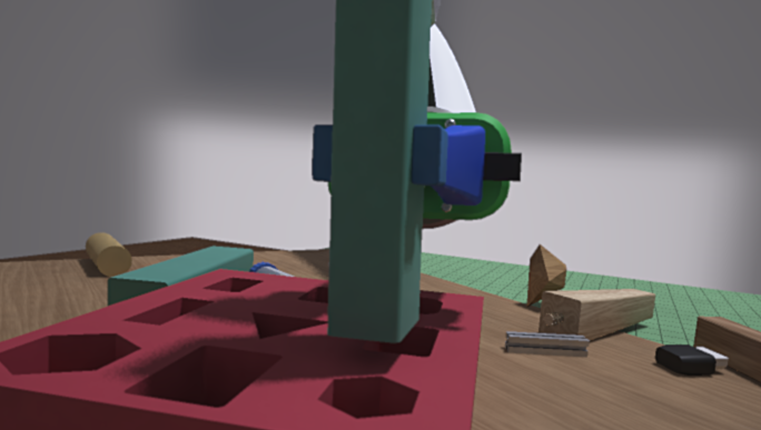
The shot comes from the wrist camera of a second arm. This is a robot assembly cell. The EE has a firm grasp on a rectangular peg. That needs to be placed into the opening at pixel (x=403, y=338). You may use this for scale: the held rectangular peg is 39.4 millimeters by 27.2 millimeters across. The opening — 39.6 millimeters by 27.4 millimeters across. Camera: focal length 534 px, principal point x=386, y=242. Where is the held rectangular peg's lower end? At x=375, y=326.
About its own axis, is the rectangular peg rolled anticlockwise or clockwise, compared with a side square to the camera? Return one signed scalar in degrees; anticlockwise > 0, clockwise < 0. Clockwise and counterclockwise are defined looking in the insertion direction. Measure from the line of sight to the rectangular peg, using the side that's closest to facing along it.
-15
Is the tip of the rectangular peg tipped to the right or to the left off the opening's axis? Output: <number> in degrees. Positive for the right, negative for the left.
2
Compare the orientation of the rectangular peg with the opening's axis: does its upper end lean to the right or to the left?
left
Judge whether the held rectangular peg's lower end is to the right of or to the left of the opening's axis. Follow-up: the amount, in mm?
left, 11 mm
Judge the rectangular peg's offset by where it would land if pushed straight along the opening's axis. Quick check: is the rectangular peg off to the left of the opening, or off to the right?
It's off to the left.
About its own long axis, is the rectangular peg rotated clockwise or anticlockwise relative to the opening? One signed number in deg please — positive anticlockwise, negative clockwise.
-3
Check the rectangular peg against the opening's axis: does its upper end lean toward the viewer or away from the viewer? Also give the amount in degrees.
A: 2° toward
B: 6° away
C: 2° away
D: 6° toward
C
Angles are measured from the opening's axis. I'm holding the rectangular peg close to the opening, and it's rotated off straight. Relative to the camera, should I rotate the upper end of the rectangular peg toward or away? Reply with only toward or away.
toward
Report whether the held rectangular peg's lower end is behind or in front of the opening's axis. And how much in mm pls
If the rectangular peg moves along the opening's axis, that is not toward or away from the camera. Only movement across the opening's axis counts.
in front, 18 mm
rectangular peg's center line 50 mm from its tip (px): x=380, y=196
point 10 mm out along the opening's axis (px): x=404, y=315
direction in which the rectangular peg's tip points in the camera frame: [-0.04, 0.99, 0.09]
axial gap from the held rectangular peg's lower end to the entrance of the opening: 10 mm
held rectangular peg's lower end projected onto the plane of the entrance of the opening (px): x=374, y=351
